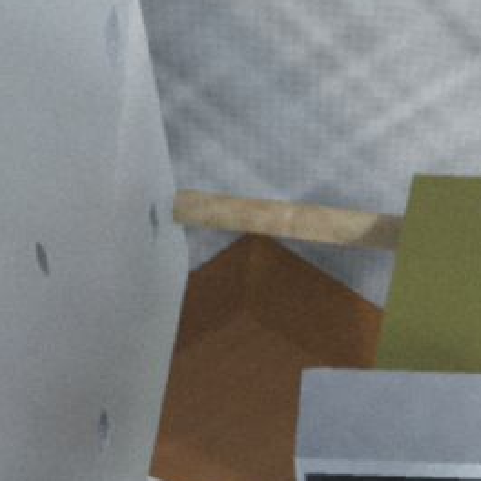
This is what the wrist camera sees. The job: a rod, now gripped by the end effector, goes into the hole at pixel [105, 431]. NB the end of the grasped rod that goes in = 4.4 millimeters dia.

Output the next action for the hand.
Tilt the rod's tail end 5° up in the image and 3° farther from the camera, pivoting on its tip. Move the rod 25.9 mm down in the image and 20.0 mm closer to the camera. Then push it straight in.
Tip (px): (177, 206)
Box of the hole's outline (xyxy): [98, 409, 110, 453]
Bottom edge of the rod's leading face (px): (175, 223)
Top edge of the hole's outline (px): (106, 409)
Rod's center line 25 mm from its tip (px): (375, 230)
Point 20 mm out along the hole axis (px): (295, 438)
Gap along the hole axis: 2.4 mm
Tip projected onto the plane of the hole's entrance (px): (158, 205)
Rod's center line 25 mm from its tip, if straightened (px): (377, 213)
